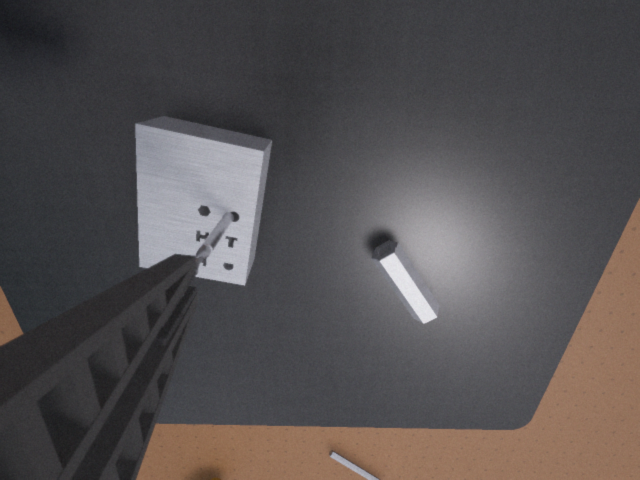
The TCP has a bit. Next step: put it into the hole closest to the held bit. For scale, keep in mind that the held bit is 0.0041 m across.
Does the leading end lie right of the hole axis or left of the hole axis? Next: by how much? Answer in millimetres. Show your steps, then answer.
Leading end at (229, 216), hole at (233, 216)
Gap along the axis ≈ 0.2 mm
Pushed straight in, it lands at (229, 216)
Its miss has a component of 4.6 px left
Scale that way ≈ 2.49 px/mm
Offset = 4.6 / 2.49 = 1.8 mm
Answer: Left, 1.8 mm

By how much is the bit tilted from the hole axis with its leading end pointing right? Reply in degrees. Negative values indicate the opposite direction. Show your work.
Leading end at (229, 216)
30 mm back along its center line: (203, 253)
If it were straight, that would be at (206, 252)
The difference has a component of 3.1 px left
At about 3.12 px/mm, that's 3.1 / 3.12 = 1.0 mm
Its rear end leans asin(1.0 / 30) = 2° that way, so its leading end points right
Answer: 2

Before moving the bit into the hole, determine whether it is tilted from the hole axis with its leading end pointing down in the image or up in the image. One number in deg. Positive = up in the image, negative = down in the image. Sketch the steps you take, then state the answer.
Leading end at (229, 216)
30 mm back along its center line: (203, 253)
If it were straight, that would be at (206, 252)
The difference has a component of 1.4 px down in the image
At about 2.78 px/mm, that's 1.4 / 2.78 = 0.5 mm
Its rear end leans asin(0.5 / 30) = 1° that way, so its leading end points up in the image
Answer: 1
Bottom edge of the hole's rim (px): (234, 222)
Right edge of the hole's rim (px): (239, 216)
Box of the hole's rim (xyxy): [228, 211, 239, 222]
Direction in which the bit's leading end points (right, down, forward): [0.03, -0.46, 0.89]
